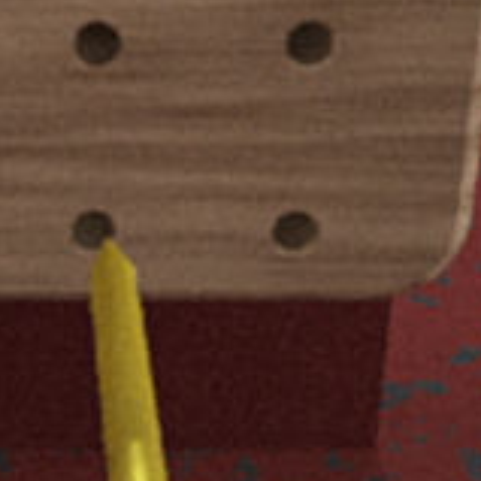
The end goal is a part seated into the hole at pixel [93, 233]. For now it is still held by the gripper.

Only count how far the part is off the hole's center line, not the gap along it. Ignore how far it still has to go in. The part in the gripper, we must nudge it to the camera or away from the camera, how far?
Away from the camera, 8 mm.

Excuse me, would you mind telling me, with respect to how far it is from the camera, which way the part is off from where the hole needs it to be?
Too near the camera

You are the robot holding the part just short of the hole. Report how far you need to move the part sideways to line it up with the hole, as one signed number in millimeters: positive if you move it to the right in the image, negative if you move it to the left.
-1 mm

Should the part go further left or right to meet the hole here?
left
